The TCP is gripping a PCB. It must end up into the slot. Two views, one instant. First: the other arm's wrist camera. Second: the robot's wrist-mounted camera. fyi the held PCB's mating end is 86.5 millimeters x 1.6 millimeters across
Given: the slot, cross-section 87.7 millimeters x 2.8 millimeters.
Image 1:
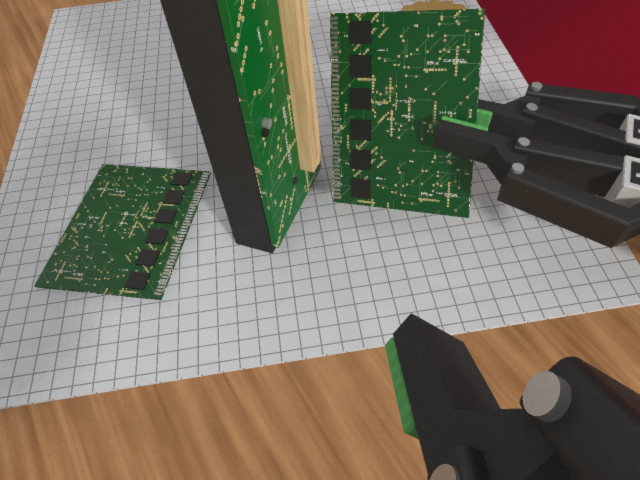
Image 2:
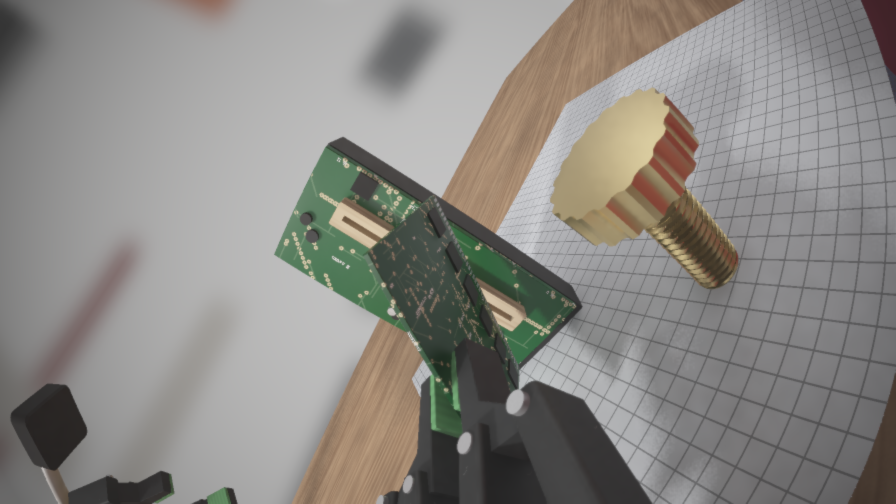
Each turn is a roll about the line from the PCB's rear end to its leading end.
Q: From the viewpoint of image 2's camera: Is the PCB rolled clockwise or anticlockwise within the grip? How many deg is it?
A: clockwise, 29.0 degrees
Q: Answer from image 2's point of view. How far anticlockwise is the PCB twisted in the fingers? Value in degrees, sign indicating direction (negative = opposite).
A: -29.0
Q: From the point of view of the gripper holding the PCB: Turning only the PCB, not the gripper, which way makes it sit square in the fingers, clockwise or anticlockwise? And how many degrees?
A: anticlockwise, 29.0 degrees
